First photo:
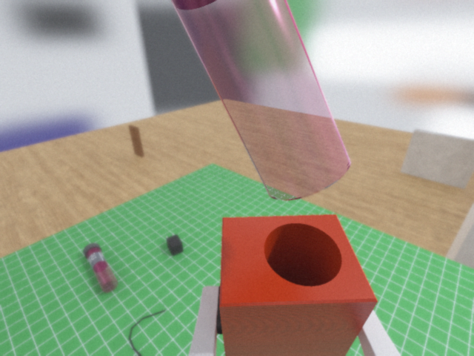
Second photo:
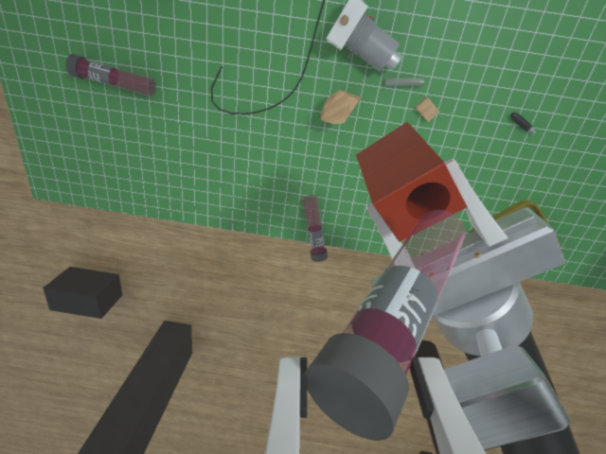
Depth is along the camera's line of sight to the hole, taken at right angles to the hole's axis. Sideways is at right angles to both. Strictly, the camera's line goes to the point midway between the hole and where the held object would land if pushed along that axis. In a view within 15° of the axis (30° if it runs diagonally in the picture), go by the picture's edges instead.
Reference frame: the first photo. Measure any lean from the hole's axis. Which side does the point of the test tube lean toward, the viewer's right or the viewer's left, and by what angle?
The viewer's right, 31°

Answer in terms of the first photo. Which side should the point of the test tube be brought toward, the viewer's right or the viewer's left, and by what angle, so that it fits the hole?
The viewer's left, 31°

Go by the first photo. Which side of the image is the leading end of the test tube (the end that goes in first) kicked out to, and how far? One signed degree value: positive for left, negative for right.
-31°

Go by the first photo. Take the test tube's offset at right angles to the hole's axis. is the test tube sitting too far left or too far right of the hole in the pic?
too far left

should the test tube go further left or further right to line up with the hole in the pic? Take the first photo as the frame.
further right

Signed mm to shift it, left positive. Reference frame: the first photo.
-2.3 mm

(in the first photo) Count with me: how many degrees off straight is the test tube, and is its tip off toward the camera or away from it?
10 degrees, toward the camera.

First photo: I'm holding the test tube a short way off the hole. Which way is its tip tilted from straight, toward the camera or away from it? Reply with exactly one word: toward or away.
toward

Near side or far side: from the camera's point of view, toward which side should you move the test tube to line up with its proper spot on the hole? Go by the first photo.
Near side

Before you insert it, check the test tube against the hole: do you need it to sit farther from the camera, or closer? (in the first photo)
Closer
